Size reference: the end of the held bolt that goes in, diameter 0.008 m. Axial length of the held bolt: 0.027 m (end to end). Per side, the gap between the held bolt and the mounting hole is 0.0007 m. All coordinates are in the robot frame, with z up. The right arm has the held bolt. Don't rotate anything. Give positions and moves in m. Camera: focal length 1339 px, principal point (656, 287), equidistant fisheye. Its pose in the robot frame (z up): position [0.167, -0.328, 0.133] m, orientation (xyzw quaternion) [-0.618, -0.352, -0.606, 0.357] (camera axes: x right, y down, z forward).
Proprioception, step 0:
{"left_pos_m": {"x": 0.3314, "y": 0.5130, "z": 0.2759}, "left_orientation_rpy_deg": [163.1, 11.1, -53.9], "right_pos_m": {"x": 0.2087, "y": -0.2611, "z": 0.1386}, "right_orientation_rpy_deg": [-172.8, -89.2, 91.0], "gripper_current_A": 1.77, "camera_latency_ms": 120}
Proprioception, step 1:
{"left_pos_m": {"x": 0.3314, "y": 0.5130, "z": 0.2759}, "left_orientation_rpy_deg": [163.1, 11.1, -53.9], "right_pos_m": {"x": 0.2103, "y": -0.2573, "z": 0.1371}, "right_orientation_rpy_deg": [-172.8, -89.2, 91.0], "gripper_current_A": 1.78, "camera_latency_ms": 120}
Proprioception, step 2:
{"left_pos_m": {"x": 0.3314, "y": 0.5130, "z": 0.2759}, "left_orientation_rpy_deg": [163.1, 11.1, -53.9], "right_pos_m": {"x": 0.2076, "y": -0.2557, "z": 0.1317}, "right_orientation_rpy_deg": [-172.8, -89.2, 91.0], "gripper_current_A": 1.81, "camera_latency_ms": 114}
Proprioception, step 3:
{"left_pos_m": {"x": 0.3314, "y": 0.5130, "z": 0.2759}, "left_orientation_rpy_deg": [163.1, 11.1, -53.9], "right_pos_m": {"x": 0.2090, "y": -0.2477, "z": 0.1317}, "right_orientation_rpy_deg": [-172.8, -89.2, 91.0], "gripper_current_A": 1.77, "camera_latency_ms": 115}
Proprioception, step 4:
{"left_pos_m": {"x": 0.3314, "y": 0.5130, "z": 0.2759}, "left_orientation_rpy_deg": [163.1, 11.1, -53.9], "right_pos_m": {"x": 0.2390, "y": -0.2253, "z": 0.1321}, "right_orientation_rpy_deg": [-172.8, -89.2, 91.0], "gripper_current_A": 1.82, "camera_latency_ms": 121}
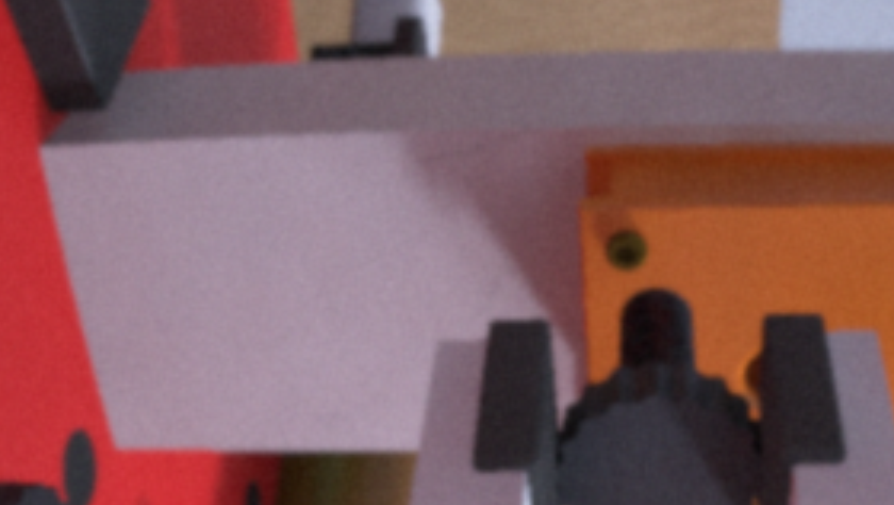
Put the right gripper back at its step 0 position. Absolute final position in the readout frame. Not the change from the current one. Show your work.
Now at {"x": 0.2390, "y": -0.2253, "z": 0.1321}
Move by {"x": -0.0303, "y": -0.0358, "z": 0.0065}
x: 0.2390 - 0.0303 = 0.2087
y: -0.2253 - 0.0358 = -0.2611
z: 0.1321 + 0.0065 = 0.1386
Answer: {"x": 0.2087, "y": -0.2611, "z": 0.1386}

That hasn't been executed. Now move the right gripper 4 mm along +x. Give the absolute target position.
{"x": 0.2430, "y": -0.2253, "z": 0.1321}

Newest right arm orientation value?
[-172.8, -89.2, 91.0]
